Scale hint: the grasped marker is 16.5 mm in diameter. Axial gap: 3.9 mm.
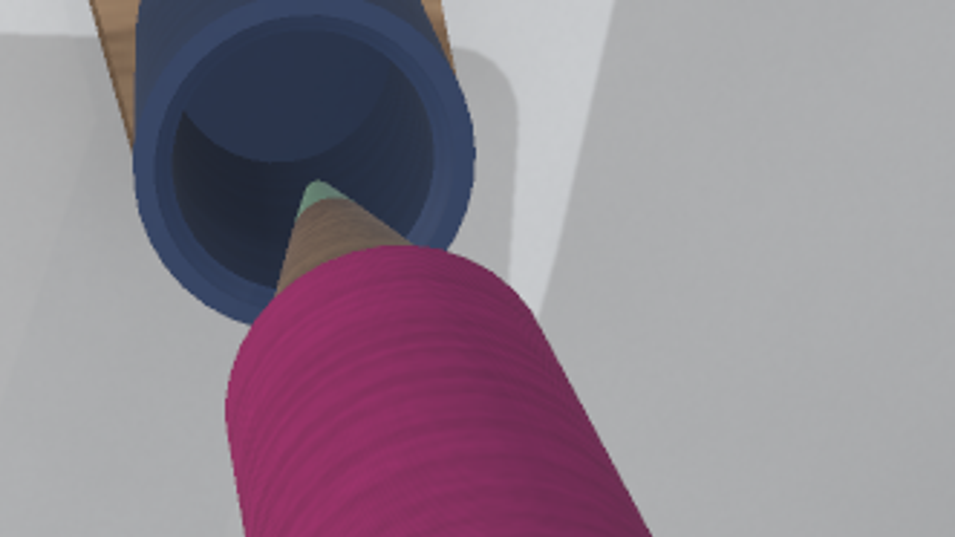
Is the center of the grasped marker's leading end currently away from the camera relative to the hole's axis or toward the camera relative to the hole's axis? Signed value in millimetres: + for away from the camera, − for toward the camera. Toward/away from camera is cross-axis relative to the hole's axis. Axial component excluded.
0.6

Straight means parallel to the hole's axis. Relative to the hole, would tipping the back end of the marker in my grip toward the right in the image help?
No

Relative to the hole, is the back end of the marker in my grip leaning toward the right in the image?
Yes

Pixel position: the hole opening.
(304, 169)

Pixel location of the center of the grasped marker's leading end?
(317, 193)

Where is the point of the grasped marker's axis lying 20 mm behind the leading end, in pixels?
(354, 300)

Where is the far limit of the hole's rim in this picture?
(330, 292)

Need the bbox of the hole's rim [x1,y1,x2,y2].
[173, 34, 435, 295]

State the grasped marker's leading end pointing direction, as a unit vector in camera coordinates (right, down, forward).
[-0.04, -0.52, 0.86]

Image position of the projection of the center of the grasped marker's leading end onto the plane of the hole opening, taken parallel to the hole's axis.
(313, 175)

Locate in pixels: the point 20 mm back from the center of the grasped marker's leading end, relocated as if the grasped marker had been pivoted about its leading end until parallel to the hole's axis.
(340, 300)

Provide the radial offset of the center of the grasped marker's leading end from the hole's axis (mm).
0.8
